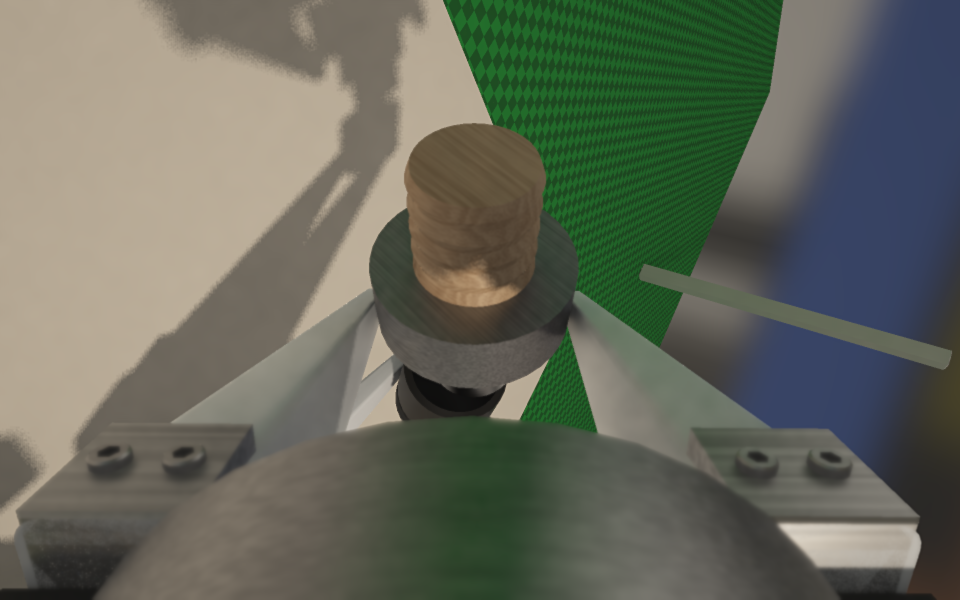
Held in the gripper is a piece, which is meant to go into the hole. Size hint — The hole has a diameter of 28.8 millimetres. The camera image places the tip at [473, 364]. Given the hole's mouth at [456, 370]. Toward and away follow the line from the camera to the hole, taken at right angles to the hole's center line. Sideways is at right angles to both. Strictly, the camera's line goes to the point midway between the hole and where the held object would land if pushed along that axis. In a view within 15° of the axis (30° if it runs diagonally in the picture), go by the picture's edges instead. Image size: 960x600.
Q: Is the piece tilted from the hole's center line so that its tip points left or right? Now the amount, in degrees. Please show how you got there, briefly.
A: Tip at [473, 364]
50 mm back along its center line: [474, 255]
If it were straight, that would be at [518, 271]
The difference has a component of 47.1 px left
At about 4.0 px/mm, that's 47.1 / 4.0 = 11.8 mm
Its tail end leans asin(11.8 / 50) = 14° that way, so its tip points right
So: right, 14°
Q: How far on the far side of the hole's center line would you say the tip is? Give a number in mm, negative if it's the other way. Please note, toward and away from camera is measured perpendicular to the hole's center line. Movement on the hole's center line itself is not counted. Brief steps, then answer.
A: Tip at [473, 364], hole at [456, 370]
Gap along the axis ≈ 5.0 mm
Pushed straight in, it lands at [469, 371]
Its miss has a component of 4.6 px away from the camera
Scale that way ≈ 2.71 px/mm
Offset = 4.6 / 2.71 = 1.7 mm
So: 1.7
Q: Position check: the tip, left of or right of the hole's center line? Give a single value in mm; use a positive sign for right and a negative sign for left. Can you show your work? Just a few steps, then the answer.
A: Tip at [473, 364], hole at [456, 370]
Gap along the axis ≈ 5.0 mm
Pushed straight in, it lands at [469, 371]
Its miss has a component of 12.2 px right
Scale that way ≈ 3.1 px/mm
Offset = 12.2 / 3.1 = 3.9 mm
So: 3.9
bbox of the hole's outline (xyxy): [412, 331, 499, 412]
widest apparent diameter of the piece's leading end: 76 px
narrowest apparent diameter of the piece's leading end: 64 px
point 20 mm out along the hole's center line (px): [470, 339]
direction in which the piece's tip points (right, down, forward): [-0.01, 0.63, 0.78]
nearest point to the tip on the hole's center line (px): [459, 363]
